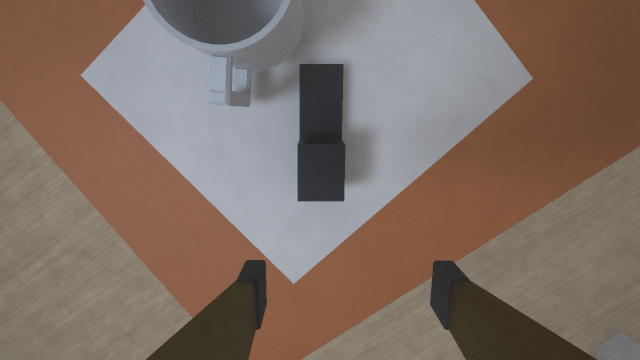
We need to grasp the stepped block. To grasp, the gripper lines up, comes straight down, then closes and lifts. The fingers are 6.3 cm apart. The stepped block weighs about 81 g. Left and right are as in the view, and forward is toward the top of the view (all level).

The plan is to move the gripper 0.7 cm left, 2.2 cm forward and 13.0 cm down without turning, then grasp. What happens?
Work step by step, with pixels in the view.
Open fingertips: [281, 168] and [365, 169]
Their height above the table: 3.7 cm
Way in: clear.
The fingers overlap it by 1.0 cm from their tips.
Width at the pads: 3.3 cm
Once gripped, the pads press on it head-on.
Weight: about 81 g
Center of mass: [320, 151], 1.1 cm horizontally from the middle of where it's gripped
The pads can hold that.
Answer: It's held firmly, and lifts cleanly.

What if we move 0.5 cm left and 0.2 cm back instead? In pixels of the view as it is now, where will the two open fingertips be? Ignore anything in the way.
[253, 286] and [417, 287]

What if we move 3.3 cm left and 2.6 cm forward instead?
[173, 217] and [345, 218]

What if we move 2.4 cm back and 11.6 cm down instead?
[290, 233] and [376, 233]

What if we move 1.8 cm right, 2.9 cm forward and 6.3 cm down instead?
[313, 175] and [428, 176]
